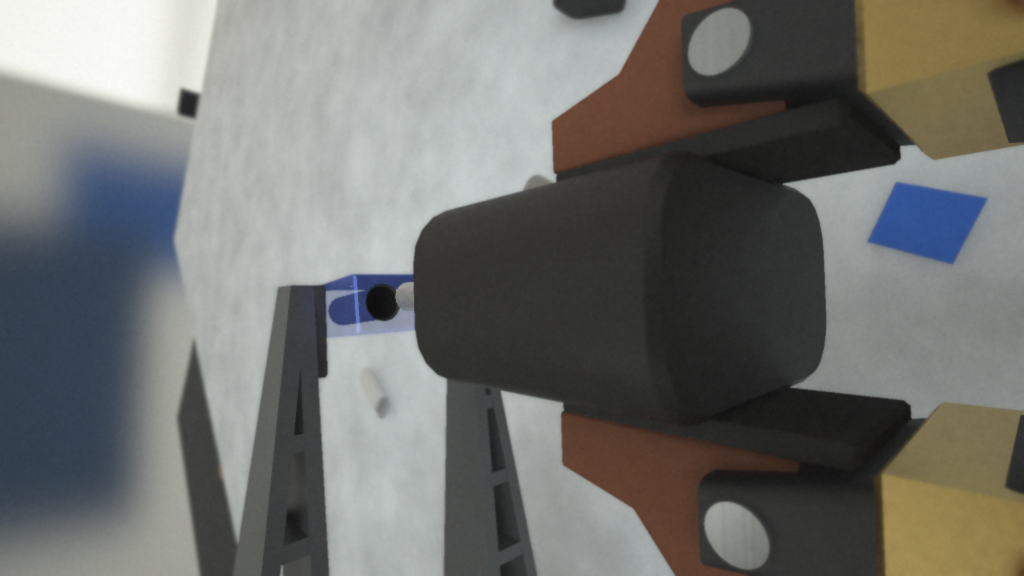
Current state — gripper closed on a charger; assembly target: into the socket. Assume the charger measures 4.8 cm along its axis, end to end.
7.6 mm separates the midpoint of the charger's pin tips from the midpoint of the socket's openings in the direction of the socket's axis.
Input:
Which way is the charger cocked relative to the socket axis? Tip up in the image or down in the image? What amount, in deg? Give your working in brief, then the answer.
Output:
Tip at [457, 295]
30 mm back along its center line: [604, 290]
If it were straight, that would be at [603, 267]
The difference has a component of 23.4 px down in the image
At about 8.34 px/mm, that's 23.4 / 8.34 = 2.8 mm
Its tail end leans asin(2.8 / 30) = 5° that way, so its tip points up in the image
=> up, 5 degrees

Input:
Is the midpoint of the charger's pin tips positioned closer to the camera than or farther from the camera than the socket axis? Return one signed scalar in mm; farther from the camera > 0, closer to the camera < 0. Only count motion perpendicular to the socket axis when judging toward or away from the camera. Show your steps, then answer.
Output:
Tip at [457, 295], socket at [432, 300]
Gap along the axis ≈ 7.6 mm
Pushed straight in, it lands at [432, 300]
Its miss has a component of 0.2 px closer to the camera
Scale that way ≈ 4.77 px/mm
Offset = 0.2 / 4.77 = 0.0 mm
=> 0.0

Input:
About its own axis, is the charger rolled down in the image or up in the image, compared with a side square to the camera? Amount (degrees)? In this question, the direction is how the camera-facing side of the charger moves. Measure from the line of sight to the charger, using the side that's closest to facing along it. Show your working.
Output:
Across its tip, its midline runs from [456, 282] to [457, 307]
Square to the camera, that would run from [456, 282] to [457, 307]
So it's rolled about 0°
=> 0 degrees

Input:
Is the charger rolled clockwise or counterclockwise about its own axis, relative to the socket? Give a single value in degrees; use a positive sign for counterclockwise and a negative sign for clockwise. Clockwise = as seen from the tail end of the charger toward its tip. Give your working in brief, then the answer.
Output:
Across its tip, its midline runs from [456, 282] to [457, 307]
Matched to the socket, that would run from [456, 282] to [457, 307]
So it's rolled about 0°
=> 0

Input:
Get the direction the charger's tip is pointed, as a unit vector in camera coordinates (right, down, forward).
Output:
[-0.67, 0.03, 0.75]

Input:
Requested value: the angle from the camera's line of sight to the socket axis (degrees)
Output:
33 degrees
